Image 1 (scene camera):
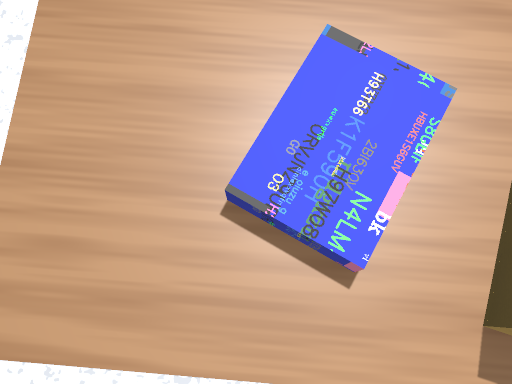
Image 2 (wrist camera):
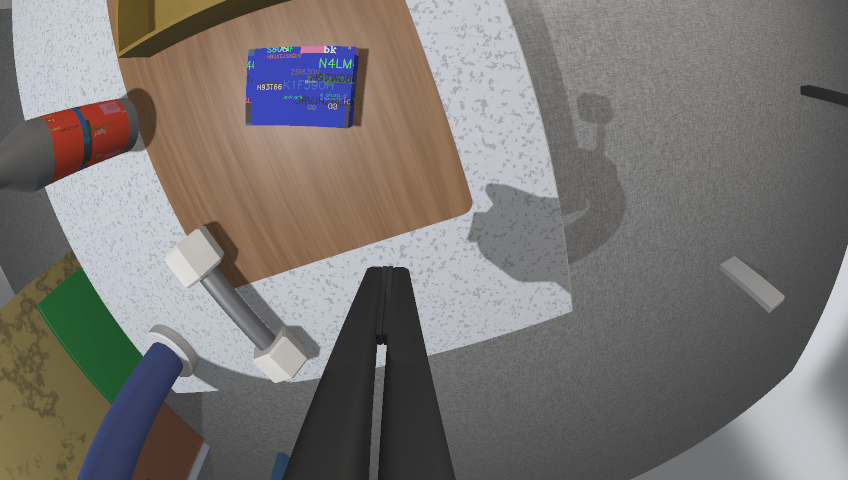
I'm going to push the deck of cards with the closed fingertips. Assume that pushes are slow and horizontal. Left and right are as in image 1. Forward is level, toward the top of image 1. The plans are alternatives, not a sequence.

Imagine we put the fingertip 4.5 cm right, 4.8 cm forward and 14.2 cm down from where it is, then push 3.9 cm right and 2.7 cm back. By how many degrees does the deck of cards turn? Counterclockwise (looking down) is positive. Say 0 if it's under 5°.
26

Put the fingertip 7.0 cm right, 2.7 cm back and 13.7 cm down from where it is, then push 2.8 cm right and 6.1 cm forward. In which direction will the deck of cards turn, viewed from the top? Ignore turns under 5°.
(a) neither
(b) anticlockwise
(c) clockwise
a

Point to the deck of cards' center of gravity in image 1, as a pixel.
(340, 145)

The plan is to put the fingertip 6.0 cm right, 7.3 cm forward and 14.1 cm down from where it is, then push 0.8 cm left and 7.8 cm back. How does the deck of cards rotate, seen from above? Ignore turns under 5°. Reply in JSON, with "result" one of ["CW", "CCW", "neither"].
{"result": "CCW"}

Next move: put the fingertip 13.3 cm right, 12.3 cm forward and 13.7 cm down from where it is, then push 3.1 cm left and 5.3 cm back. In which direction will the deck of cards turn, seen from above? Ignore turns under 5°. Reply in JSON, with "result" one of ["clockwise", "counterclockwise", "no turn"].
{"result": "counterclockwise"}

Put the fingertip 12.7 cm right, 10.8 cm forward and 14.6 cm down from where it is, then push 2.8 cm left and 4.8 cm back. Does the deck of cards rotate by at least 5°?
Yes

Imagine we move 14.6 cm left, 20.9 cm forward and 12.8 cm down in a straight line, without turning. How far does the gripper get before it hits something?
About 24.5 cm

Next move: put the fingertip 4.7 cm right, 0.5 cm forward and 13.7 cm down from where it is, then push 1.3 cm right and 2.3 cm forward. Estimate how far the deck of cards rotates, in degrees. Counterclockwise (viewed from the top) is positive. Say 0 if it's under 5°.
-11

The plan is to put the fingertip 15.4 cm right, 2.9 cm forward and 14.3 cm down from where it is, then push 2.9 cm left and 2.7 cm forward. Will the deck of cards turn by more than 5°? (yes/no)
yes

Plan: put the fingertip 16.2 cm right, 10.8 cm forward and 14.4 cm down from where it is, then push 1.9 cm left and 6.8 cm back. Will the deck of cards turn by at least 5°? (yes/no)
yes

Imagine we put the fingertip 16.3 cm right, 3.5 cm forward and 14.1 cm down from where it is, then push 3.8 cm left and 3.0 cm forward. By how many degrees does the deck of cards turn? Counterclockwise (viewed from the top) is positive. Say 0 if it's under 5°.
27
